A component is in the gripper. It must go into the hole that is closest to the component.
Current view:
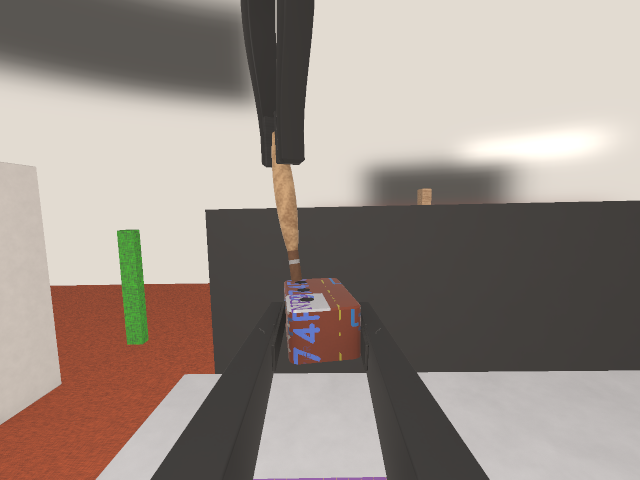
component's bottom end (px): [296, 280]
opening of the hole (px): [300, 282]
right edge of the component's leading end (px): [302, 279]
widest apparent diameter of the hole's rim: 12 px
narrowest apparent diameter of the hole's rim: 3 px
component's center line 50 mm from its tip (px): [285, 194]
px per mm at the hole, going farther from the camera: 0.4
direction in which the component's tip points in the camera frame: [0.14, 0.99, -0.05]
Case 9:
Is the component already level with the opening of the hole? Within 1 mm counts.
yes
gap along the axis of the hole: 0.7 mm
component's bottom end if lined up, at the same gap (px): [300, 281]
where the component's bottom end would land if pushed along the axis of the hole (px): [296, 281]
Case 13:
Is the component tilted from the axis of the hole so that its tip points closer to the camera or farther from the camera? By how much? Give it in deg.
closer, 10 degrees
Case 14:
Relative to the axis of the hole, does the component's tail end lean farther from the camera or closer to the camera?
farther
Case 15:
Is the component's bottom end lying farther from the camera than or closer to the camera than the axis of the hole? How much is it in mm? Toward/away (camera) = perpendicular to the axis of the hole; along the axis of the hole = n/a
Unclear from this view: probably between 3.0 mm closer and 7.0 mm farther. A closer look or another angle would help.
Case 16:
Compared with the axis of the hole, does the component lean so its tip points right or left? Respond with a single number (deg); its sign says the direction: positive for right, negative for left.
6
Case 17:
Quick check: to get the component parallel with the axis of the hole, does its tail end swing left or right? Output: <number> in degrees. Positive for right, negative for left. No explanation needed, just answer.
6
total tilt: 11 degrees
